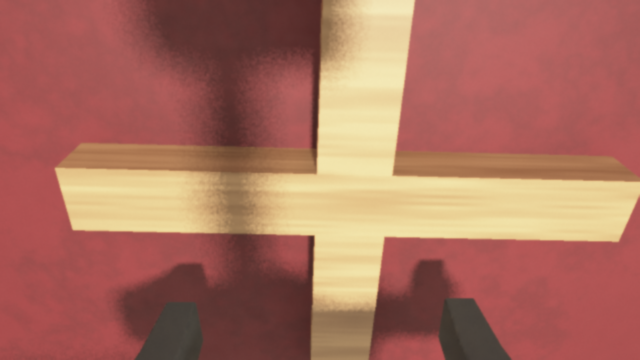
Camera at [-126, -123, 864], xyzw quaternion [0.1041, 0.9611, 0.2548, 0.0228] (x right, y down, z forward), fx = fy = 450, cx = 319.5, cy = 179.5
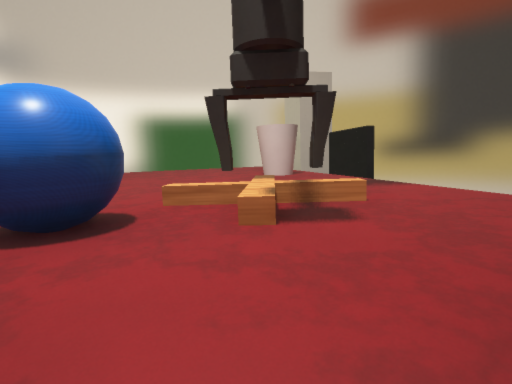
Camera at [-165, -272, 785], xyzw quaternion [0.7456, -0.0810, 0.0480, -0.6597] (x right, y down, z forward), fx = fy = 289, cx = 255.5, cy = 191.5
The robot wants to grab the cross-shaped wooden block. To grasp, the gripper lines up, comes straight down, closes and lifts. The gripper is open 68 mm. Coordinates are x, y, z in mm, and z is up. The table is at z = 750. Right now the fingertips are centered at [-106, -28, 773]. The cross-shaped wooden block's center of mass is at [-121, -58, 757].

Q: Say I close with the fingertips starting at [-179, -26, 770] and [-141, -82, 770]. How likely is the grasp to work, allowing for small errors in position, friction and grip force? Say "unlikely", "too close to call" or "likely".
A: unlikely
